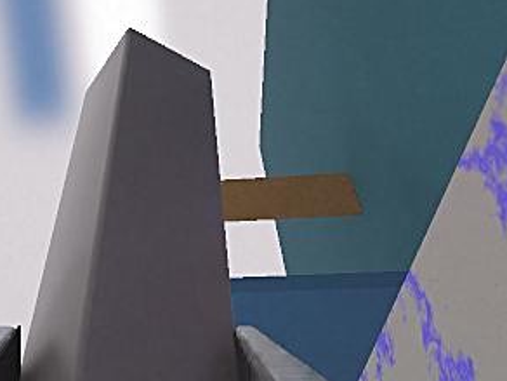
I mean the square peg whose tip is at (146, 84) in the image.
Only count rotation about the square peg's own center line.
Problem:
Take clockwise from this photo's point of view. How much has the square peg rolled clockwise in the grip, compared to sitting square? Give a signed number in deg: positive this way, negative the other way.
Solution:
31
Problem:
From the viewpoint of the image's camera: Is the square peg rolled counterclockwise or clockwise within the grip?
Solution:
clockwise
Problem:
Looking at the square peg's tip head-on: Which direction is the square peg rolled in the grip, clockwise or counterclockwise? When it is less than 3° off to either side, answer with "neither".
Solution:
counterclockwise
